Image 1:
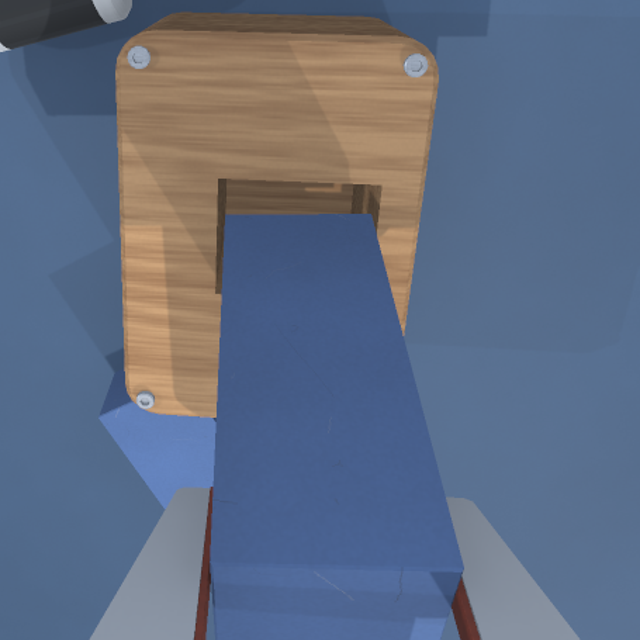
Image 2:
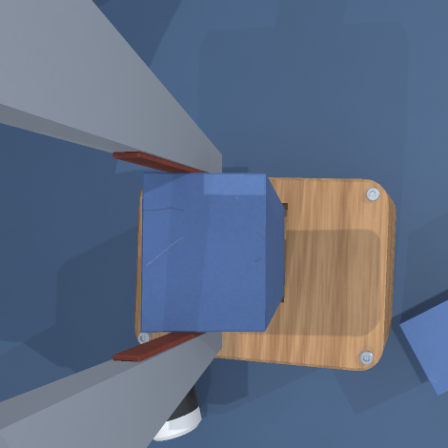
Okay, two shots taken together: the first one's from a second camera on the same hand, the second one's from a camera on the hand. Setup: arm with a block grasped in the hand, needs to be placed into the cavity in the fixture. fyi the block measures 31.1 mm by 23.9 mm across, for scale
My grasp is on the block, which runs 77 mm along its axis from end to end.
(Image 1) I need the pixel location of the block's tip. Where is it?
[295, 257]

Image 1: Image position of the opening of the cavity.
[295, 241]

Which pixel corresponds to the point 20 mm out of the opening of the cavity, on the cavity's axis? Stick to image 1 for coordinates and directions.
[299, 280]

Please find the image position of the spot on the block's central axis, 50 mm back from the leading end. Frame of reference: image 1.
[313, 444]

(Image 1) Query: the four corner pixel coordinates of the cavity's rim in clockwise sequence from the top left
[218, 178], [382, 185], [368, 302], [215, 294]

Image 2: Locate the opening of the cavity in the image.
[248, 251]

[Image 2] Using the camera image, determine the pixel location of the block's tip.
[251, 251]

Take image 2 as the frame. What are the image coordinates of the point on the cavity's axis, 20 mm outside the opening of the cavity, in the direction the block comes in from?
[225, 252]

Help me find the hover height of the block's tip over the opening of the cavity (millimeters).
3.3 mm

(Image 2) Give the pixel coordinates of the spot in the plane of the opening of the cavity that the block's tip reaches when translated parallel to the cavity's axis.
[254, 251]

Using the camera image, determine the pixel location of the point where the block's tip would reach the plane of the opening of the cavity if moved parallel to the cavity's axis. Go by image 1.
[295, 251]

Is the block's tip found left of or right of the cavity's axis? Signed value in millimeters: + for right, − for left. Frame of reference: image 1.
-0.3

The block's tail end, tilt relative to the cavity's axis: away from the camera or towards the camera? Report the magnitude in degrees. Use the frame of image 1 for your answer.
away, 14°

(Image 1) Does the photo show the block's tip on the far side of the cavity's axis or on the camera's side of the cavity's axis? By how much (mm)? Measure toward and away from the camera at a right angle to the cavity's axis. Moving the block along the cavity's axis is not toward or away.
far side, 2.3 mm

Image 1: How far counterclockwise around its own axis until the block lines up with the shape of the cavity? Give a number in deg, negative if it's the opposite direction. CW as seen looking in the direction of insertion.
-2

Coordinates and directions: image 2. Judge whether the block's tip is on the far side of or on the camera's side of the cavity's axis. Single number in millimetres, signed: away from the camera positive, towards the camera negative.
-2.3

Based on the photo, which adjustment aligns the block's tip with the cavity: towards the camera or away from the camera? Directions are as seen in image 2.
away

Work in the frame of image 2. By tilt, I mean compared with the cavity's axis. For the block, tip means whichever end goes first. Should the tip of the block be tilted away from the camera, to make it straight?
No

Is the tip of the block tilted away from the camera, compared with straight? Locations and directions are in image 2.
Yes
